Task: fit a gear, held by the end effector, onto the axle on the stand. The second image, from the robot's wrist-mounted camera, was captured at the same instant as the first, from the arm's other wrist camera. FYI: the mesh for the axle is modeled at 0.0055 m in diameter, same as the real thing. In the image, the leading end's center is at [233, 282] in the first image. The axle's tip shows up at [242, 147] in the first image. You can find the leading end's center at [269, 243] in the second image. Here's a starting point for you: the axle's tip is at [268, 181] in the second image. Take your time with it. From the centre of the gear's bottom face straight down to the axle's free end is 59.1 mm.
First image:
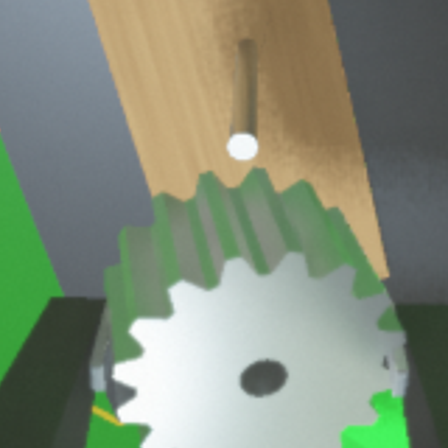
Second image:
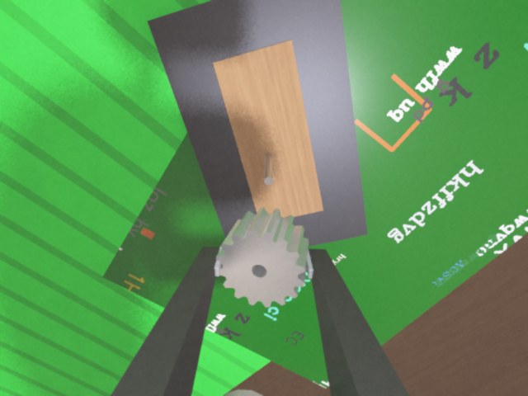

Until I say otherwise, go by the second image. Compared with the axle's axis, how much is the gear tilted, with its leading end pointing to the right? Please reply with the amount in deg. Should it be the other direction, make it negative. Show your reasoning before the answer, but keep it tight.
Leading end at [269, 243]
20 mm back along its center line: [259, 270]
If it were straight, that would be at [269, 272]
The difference has a component of 10.5 px to the left
At about 2.69 px/mm, that's 10.5 / 2.69 = 3.9 mm
Its tail end leans asin(3.9 / 20) = 11° that way, so its leading end points to the right
So: 11
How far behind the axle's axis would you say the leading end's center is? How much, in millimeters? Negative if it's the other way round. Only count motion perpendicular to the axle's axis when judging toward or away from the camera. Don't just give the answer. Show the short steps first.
The second image: leading end at [269, 243], axle at [268, 181]
The first image: leading end at [233, 282], axle at [242, 147]
Let g be the gap along the axis, d the offset away from the second image's camera, and s the offset to the right in the second image
s ≈ 0.0 mm
In the second image it looks 27.0 mm out along the axis: 0.35 g + 0.94 d = 27.0
In the first image it looks 18.0 mm out along the axis: 0.41 g - 0.91 d + 0.06 s = 18.0
Solving: g = 58.9 mm, d = 6.8 mm
So: 6.8
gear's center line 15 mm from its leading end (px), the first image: [255, 351]
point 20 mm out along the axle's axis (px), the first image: [240, 194]
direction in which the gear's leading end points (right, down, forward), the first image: [-0.18, -0.42, 0.89]
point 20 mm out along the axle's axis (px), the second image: [268, 193]
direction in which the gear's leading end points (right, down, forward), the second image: [0.21, -0.37, 0.90]
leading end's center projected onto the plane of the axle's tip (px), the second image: [268, 191]
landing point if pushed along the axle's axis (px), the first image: [242, 113]
